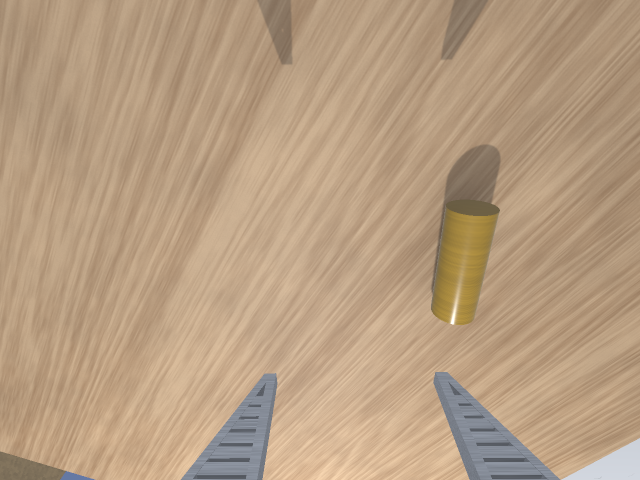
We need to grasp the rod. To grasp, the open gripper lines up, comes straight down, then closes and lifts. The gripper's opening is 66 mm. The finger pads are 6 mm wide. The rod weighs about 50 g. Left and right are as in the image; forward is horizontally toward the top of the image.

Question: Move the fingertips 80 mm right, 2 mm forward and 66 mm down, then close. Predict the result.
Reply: The fingers miss it, and close on air.
